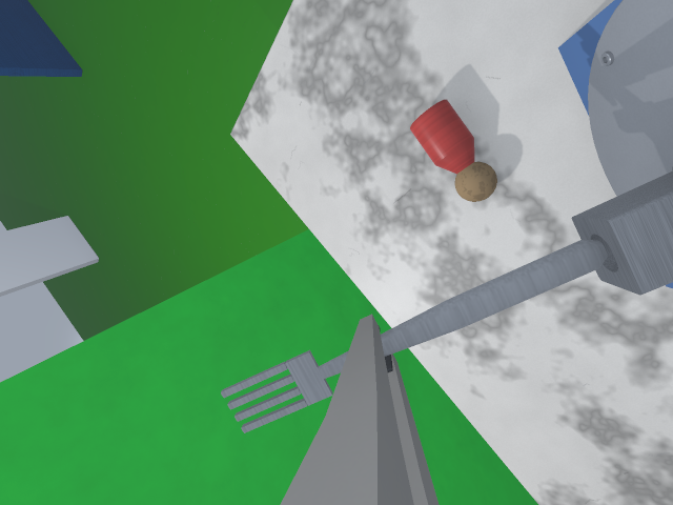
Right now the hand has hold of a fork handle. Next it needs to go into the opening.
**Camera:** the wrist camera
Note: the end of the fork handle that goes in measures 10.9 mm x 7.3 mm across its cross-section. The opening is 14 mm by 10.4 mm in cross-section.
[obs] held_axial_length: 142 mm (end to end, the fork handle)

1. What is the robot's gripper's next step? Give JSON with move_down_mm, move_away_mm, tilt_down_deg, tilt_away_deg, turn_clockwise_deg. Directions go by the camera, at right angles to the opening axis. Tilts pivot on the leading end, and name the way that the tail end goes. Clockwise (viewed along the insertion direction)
{"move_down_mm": 1.5, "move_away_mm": 0.7, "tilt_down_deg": 0, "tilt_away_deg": 3, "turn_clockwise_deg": -3}
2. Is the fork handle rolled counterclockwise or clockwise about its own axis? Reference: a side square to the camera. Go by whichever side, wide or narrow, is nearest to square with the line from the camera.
clockwise
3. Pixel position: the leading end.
x=601, y=249
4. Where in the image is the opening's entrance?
x=603, y=253
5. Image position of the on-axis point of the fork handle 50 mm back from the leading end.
x=458, y=312
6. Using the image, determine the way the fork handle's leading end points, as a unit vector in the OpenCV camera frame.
[0.89, -0.44, -0.13]
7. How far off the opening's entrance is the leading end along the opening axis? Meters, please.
0.000 m
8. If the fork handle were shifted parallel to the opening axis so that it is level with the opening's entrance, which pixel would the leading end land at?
x=602, y=248
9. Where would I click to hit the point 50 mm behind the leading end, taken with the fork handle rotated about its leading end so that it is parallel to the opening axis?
x=457, y=311
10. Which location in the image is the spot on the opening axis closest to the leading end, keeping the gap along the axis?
x=603, y=253
